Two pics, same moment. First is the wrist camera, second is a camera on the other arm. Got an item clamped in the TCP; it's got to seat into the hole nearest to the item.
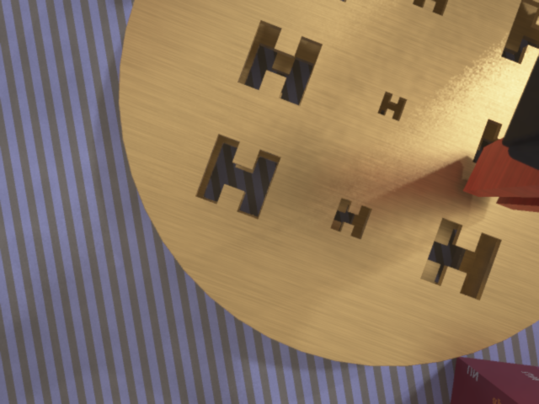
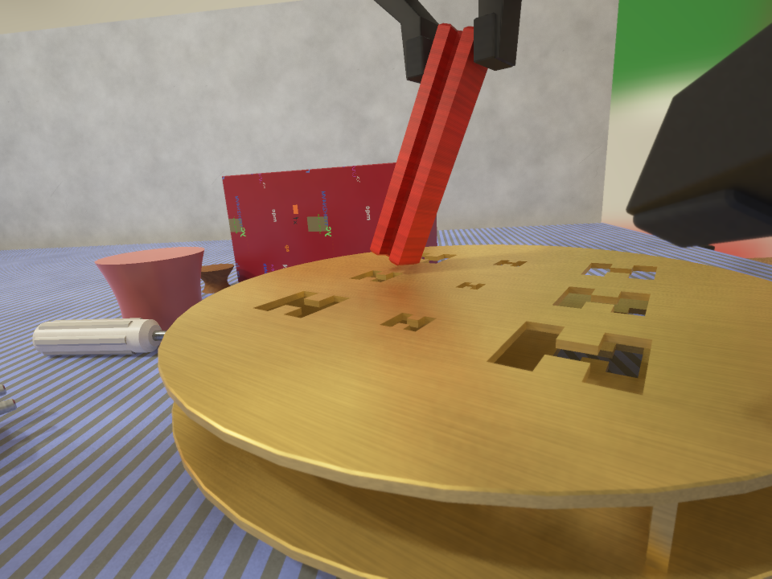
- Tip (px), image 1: (497, 178)
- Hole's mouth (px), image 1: (501, 148)
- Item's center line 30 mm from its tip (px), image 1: (524, 173)
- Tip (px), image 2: (394, 258)
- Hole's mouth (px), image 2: (376, 275)
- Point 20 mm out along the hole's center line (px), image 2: (373, 234)
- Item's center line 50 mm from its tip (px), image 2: (426, 159)
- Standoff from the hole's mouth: 6 mm
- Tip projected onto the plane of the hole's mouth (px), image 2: (394, 270)
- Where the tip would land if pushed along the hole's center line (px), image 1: (487, 179)
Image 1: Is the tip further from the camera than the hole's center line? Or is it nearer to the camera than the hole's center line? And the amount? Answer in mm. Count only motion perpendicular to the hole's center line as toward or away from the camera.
Nearer, 8 mm
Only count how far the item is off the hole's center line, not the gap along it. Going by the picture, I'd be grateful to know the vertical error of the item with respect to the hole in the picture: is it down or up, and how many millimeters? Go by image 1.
Down, 12 mm
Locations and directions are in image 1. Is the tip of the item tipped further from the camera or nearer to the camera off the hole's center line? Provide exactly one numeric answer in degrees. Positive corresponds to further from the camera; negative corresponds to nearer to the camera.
21
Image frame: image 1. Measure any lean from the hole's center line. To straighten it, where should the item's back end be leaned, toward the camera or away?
It should be leaned away from the camera.
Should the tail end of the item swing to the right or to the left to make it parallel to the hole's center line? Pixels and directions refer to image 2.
Left
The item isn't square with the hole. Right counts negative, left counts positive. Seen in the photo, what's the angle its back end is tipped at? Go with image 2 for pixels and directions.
-21°
